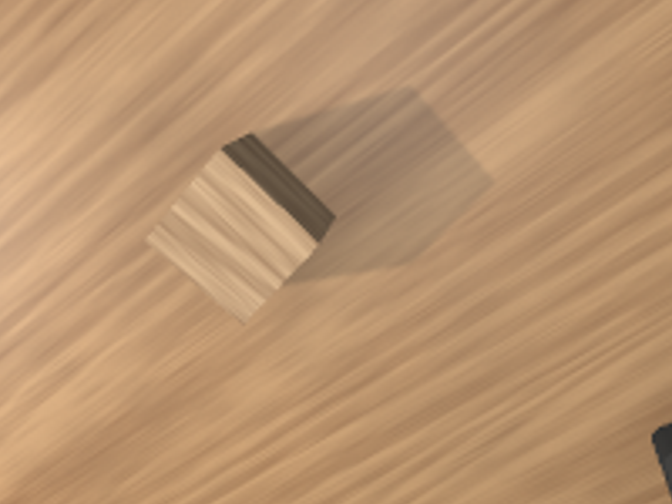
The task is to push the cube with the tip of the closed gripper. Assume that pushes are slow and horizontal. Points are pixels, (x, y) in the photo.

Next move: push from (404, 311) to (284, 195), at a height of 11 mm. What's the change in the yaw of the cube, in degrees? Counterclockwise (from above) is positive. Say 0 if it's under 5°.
48
